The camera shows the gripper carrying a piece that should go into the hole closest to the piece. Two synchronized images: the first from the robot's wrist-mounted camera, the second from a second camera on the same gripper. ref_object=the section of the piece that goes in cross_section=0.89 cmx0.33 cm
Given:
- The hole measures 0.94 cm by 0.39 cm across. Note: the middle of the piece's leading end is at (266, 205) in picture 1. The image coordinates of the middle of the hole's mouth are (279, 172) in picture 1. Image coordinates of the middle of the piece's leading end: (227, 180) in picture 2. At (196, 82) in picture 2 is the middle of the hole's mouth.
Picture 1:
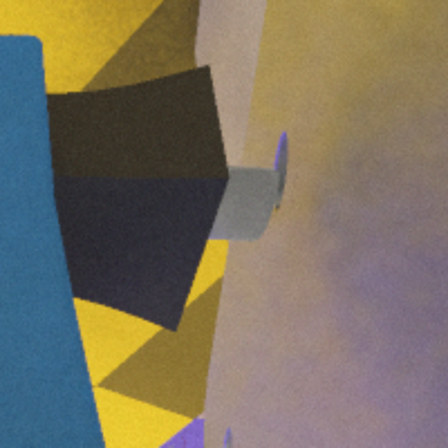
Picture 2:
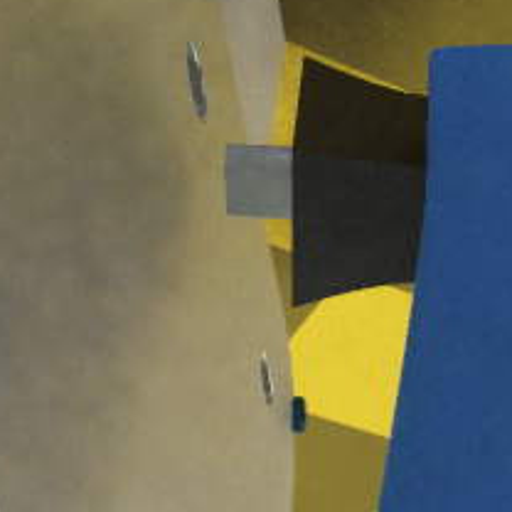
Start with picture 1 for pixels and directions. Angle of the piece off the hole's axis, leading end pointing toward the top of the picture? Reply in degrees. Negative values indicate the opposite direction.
-5
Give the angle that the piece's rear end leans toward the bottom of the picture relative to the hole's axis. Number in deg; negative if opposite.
-5
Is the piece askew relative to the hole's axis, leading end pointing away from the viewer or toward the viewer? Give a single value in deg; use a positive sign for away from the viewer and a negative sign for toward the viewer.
5
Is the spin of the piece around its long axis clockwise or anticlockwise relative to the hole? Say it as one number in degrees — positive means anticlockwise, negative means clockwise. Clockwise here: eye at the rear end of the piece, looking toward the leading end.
-1
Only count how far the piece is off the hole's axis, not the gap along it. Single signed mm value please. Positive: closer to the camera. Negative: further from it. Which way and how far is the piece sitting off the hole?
9.0
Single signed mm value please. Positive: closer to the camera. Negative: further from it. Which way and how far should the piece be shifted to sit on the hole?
-9.0
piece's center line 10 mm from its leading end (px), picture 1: (149, 199)
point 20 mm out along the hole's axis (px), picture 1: (59, 178)
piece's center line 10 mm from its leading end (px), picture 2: (337, 186)
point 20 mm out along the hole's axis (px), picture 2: (412, 75)
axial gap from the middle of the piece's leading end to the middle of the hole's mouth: 0.31 cm
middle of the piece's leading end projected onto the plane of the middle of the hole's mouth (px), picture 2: (193, 181)
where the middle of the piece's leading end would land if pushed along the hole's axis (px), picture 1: (303, 204)
